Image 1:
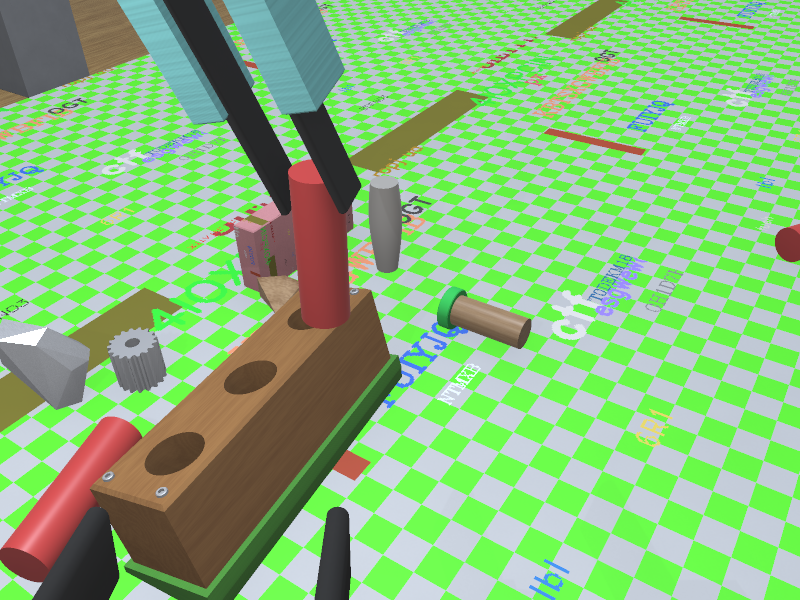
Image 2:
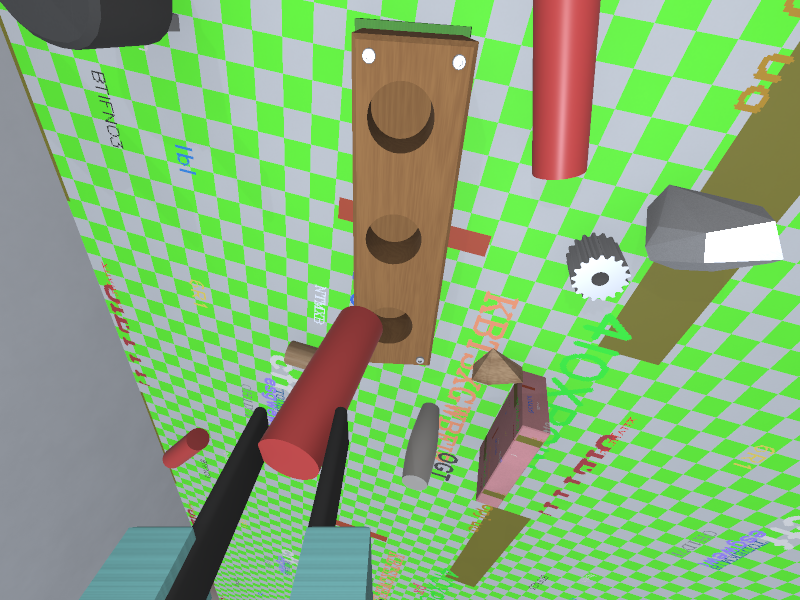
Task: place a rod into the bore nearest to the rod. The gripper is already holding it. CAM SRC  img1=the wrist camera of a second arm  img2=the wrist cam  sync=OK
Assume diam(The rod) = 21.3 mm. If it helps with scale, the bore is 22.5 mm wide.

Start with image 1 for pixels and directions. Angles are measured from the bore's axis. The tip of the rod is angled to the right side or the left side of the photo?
It is angled to the left side.
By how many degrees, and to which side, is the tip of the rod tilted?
11° to the left
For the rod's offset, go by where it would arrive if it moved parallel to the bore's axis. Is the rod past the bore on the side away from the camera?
No
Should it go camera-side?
No.
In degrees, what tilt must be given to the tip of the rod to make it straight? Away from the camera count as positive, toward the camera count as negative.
-9°
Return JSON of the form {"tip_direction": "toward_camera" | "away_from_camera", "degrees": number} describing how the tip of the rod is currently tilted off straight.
{"tip_direction": "away_from_camera", "degrees": 9}
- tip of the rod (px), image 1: (326, 313)
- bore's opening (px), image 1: (311, 315)
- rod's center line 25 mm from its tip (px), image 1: (322, 265)
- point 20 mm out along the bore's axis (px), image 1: (298, 277)
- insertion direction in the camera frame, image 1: [0.23, 0.84, 0.49]
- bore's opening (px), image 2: (388, 326)
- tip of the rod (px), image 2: (360, 324)
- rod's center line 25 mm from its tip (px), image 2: (339, 363)
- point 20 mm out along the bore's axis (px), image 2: (387, 356)
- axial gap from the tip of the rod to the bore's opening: 5.1 mm
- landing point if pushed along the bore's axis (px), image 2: (361, 317)
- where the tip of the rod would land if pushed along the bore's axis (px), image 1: (329, 323)
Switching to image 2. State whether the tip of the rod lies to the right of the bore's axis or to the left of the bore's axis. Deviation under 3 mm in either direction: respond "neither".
left
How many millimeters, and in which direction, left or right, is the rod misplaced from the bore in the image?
13.0 mm, left
